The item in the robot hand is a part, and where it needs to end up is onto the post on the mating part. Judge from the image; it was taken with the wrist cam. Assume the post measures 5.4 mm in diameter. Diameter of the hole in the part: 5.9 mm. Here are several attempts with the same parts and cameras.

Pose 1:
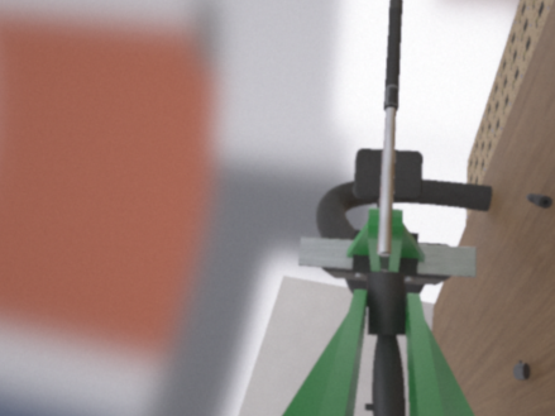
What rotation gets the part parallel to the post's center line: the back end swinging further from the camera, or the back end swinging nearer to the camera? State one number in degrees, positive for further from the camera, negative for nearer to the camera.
-3

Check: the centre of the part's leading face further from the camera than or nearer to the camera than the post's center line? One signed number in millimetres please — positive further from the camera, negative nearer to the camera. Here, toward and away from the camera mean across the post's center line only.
-1.1
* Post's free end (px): [384, 254]
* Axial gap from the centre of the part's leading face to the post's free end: 8.1 mm

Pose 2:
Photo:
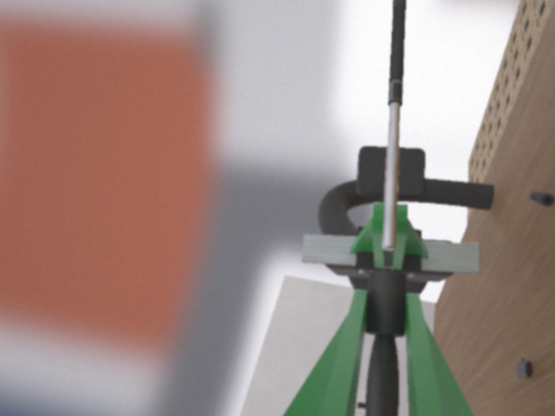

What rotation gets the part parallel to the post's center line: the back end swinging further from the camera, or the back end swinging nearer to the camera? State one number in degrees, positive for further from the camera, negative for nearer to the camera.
0

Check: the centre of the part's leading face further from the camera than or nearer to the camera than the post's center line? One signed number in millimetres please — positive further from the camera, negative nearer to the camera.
0.0
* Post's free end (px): [388, 249]
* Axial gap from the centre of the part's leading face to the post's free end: 10.3 mm

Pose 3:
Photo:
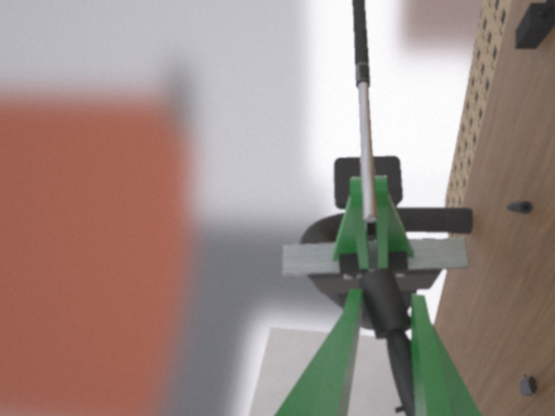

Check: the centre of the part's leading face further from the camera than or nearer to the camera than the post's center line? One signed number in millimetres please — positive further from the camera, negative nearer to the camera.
+17.5
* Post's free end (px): [370, 219]
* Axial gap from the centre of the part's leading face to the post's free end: 15.9 mm

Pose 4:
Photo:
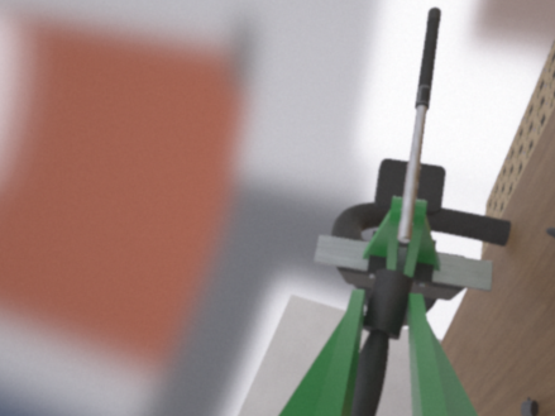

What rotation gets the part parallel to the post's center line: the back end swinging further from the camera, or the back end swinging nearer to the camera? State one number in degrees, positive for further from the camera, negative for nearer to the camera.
0
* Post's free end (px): [404, 240]
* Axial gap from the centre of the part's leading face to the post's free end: 15.4 mm

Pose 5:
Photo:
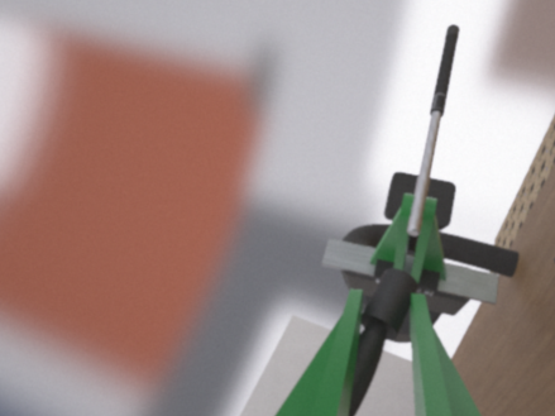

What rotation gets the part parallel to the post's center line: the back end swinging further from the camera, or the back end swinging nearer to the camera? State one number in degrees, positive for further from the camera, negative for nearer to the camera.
+11
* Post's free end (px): [413, 233]
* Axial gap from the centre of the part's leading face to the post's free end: 21.7 mm

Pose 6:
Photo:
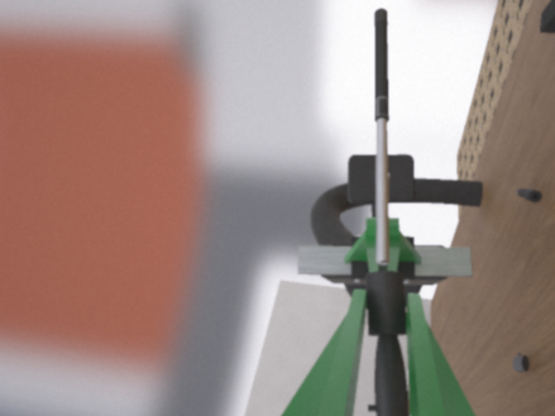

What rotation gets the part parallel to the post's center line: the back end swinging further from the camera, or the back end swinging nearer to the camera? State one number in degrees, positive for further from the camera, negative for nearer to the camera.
-1

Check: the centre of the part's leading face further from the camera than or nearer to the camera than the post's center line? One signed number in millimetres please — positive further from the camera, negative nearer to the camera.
-7.1
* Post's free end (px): [383, 263]
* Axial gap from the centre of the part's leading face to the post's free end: 6.1 mm

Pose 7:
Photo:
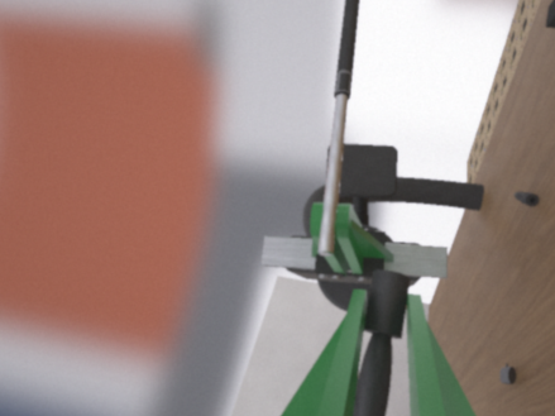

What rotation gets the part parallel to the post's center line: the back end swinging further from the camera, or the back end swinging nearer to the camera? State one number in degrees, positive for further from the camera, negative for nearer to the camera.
-1

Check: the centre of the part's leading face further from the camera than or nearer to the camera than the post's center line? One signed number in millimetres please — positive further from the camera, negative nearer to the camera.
+14.3
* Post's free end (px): [325, 254]
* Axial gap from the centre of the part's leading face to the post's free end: 2.2 mm

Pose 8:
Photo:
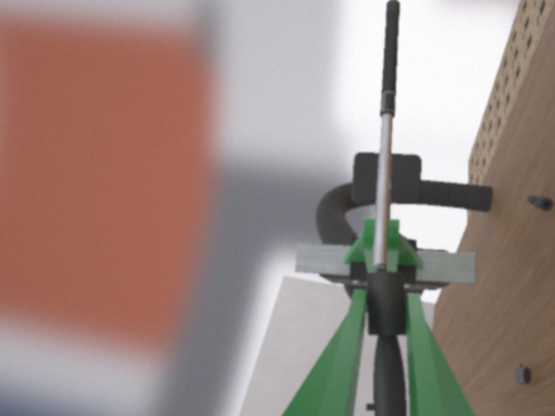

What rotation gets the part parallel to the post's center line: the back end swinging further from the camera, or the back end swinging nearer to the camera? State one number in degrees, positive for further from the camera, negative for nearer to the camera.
-4

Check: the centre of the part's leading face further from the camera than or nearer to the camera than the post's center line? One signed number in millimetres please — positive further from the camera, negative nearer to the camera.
+1.0
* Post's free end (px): [379, 266]
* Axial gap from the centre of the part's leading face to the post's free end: 2.6 mm
